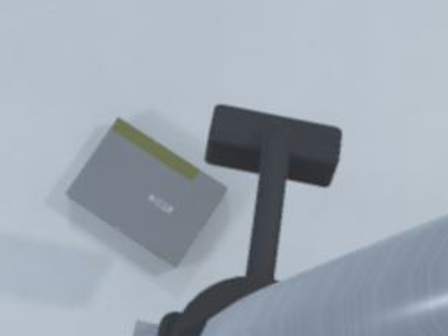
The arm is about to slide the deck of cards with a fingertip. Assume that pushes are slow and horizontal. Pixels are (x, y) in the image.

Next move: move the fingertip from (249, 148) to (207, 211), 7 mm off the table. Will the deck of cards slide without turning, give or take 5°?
No
